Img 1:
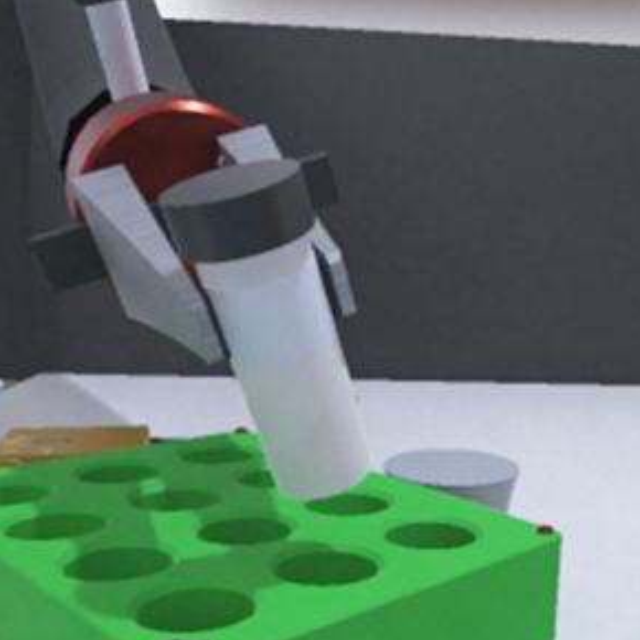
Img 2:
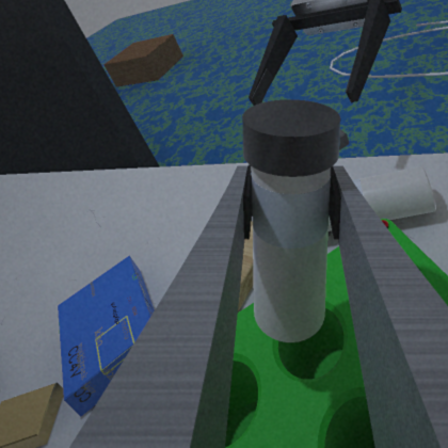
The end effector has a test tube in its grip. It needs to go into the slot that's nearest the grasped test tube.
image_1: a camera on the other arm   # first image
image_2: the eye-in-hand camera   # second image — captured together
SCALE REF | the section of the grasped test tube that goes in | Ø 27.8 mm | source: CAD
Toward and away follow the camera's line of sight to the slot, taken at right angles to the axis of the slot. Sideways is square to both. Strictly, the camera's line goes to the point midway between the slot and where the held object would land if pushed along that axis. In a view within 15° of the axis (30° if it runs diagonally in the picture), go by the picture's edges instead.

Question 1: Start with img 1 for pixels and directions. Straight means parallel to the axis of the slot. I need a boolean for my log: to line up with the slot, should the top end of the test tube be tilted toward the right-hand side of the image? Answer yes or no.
yes

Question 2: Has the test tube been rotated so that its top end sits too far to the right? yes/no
no

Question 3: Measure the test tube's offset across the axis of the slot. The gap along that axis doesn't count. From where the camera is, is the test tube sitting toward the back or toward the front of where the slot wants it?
back

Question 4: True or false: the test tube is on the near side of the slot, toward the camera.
False

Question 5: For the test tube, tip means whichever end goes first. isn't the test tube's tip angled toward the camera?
no
